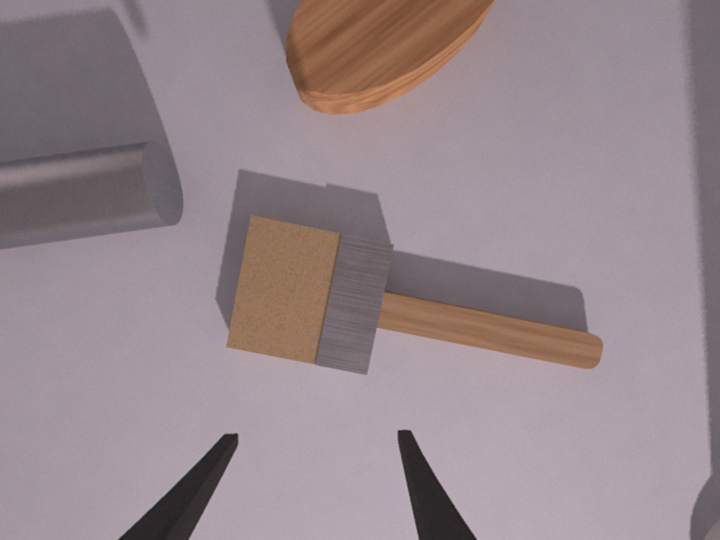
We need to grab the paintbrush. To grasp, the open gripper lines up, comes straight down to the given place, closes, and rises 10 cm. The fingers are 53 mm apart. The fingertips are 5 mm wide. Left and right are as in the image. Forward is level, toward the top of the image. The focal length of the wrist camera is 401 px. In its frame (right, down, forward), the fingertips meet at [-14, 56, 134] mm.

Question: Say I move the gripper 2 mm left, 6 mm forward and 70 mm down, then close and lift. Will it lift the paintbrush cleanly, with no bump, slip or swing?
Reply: No.

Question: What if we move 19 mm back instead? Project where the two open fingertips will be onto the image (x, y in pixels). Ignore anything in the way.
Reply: [239, 495] and [397, 491]

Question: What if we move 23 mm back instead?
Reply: [238, 506] and [395, 502]
